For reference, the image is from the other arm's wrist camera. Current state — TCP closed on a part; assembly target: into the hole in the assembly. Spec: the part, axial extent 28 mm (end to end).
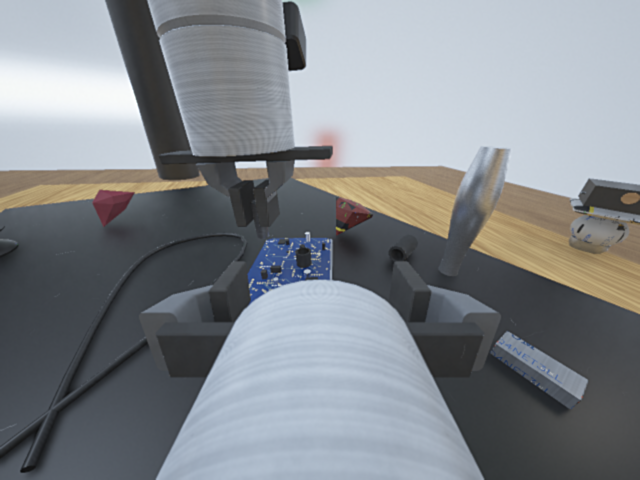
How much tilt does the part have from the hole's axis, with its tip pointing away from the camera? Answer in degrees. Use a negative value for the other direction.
0

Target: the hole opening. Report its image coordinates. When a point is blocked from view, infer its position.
[303, 251]

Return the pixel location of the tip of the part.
[263, 236]

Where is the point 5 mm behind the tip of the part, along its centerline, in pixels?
[262, 230]

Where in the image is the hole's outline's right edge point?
[309, 250]

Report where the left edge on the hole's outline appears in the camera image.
[296, 252]

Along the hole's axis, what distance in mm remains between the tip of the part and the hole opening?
16.6 mm

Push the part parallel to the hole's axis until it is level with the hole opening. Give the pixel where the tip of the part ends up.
[266, 254]
